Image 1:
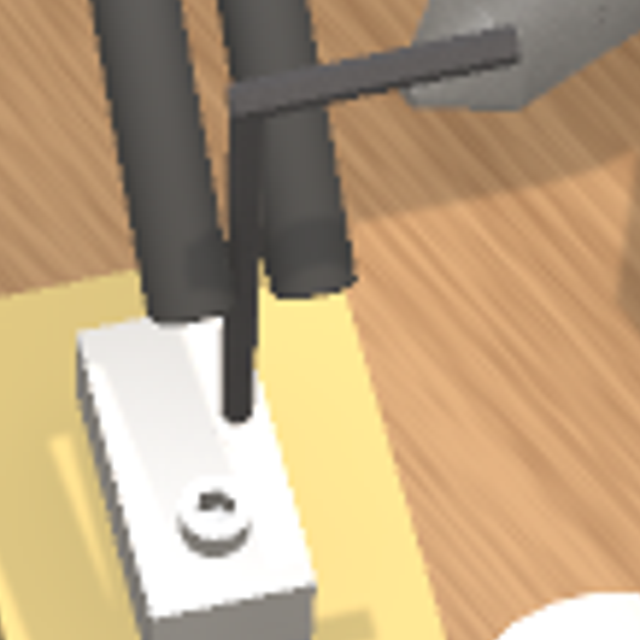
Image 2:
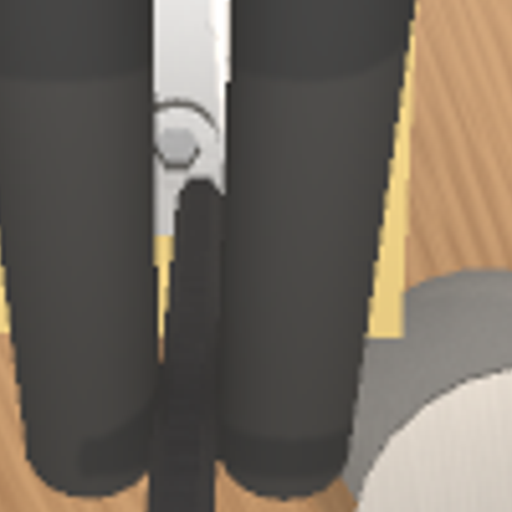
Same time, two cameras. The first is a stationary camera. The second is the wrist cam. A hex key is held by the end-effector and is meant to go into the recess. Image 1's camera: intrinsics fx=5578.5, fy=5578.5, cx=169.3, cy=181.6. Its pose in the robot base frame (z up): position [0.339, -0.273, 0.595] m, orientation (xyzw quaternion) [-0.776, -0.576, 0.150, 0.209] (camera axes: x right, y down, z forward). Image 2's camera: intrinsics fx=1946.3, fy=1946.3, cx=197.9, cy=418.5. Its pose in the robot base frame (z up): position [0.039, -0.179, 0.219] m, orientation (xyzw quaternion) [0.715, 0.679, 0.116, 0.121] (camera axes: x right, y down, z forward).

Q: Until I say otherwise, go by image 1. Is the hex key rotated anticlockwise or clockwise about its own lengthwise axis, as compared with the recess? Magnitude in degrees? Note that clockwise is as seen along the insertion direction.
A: Unclear from this view: somewhere between 14 deg clockwise and 15 deg anticlockwise. I'd look again from closer, or from another side.

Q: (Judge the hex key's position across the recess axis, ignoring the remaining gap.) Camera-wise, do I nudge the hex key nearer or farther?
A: nearer

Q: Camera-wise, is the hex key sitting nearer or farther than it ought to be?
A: farther

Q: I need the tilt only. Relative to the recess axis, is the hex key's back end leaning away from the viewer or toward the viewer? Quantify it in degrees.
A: 4 deg toward

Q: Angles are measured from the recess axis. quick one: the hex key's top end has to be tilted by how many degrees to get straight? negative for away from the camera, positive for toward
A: -4°

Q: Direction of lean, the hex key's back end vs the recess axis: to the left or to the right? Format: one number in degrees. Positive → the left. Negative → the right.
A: 0
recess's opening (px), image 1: (215, 506)
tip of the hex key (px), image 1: (236, 411)
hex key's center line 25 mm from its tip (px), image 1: (240, 317)
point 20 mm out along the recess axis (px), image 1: (218, 424)
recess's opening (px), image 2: (177, 149)
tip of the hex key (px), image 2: (200, 195)
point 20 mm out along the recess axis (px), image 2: (175, 196)
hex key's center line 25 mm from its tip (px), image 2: (193, 296)
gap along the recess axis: 0.0215 m
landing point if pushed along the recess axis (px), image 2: (199, 145)
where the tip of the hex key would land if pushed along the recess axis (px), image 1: (232, 500)

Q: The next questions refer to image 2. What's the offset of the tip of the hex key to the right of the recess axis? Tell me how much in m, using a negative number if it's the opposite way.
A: 0.0021
